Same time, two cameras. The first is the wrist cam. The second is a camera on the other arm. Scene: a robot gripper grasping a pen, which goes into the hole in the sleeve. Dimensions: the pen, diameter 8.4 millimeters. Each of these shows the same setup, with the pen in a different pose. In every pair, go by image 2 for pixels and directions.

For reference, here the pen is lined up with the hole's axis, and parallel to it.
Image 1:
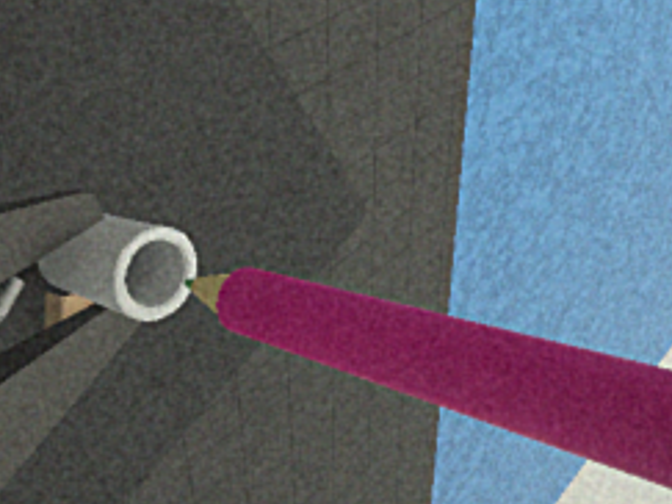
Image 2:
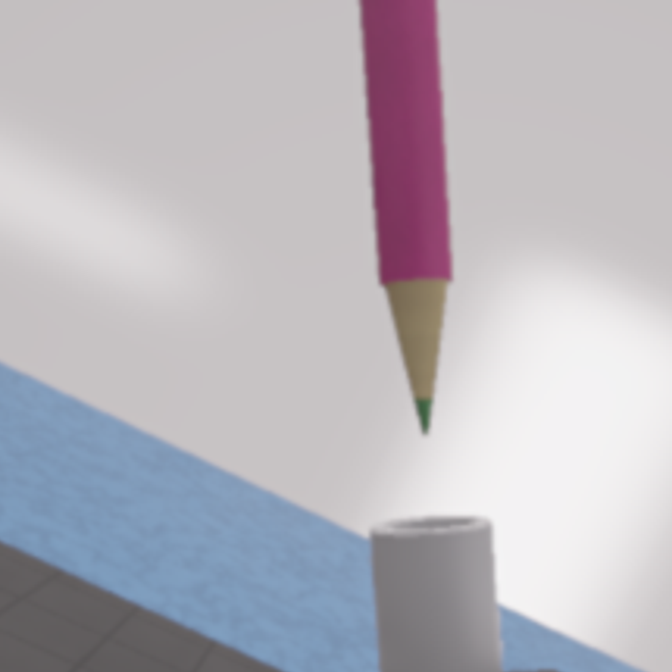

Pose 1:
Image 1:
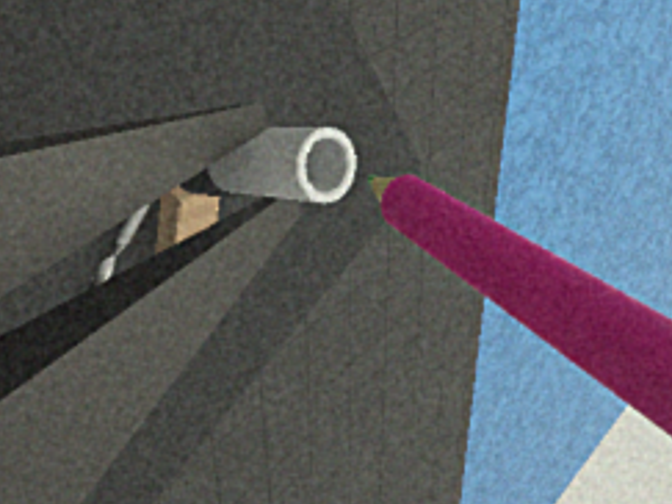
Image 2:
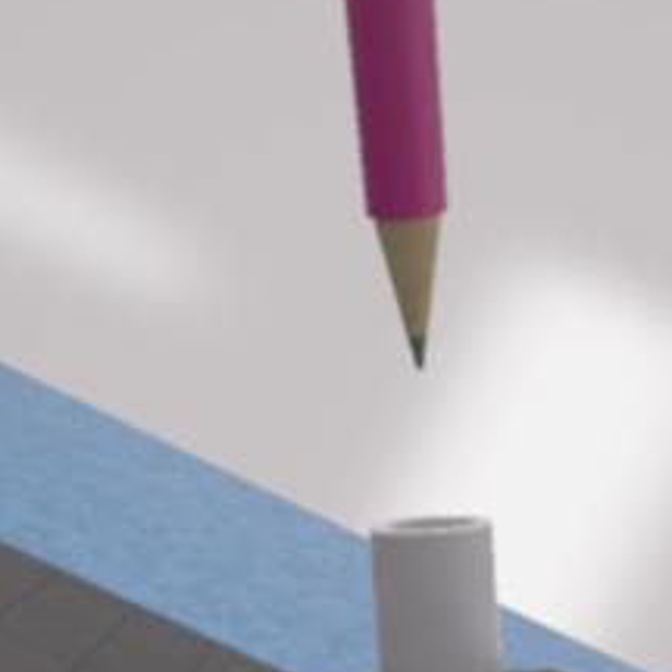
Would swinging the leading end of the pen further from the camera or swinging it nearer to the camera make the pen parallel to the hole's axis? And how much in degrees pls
Nearer, 22 degrees
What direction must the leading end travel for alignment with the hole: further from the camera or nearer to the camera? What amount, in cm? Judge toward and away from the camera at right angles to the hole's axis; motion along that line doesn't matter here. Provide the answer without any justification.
Further, 0.4 cm
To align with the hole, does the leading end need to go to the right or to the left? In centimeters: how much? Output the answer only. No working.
0.0 cm

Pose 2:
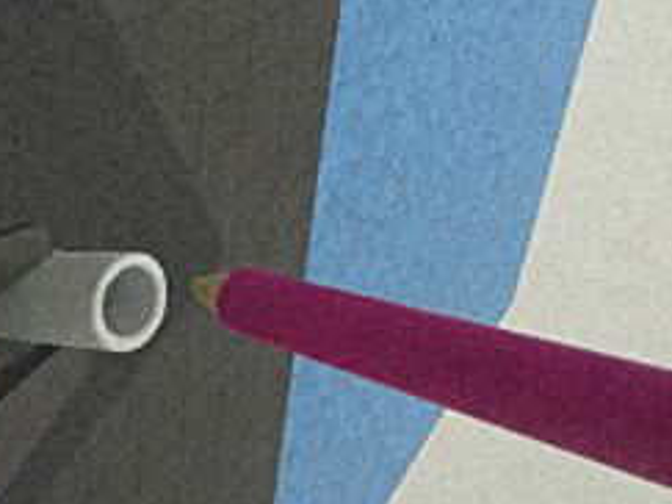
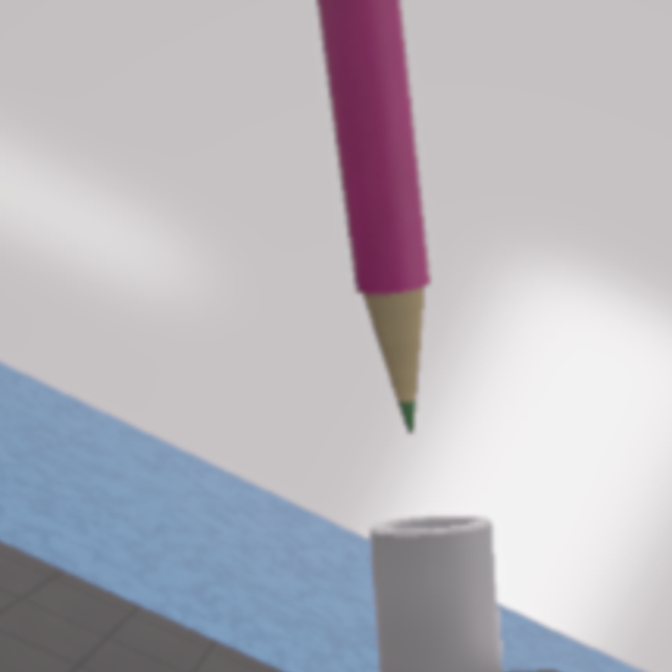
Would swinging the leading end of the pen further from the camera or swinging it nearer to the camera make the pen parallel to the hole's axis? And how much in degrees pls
Nearer, 15 degrees
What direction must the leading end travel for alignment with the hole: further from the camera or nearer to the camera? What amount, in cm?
Nearer, 0.3 cm
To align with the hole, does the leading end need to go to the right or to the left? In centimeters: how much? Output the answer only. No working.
Right, 0.2 cm
